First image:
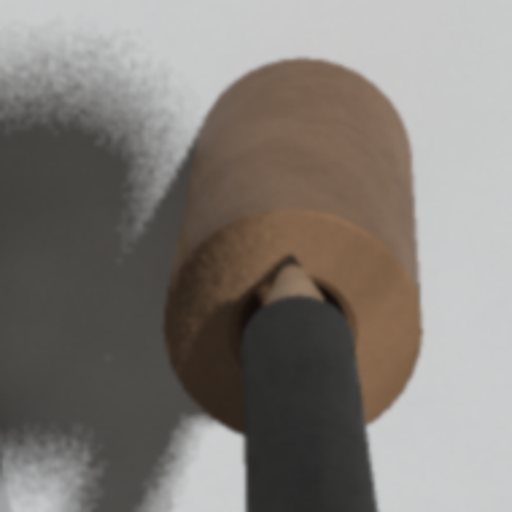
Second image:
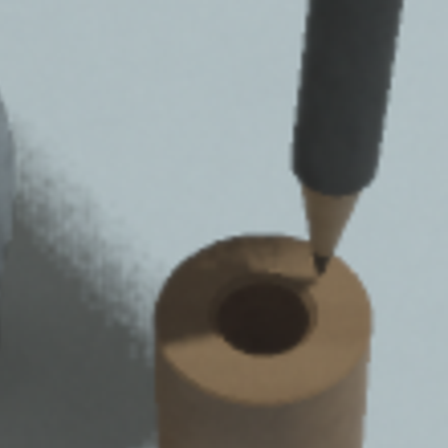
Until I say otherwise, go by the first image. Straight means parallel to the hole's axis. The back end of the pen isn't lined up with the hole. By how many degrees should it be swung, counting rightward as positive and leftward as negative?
-3°
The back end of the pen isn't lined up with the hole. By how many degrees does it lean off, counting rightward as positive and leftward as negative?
+3°
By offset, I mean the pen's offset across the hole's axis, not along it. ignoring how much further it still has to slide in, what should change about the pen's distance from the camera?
make it farther
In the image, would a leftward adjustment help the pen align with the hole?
No
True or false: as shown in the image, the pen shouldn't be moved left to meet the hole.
True
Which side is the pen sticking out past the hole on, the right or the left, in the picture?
left
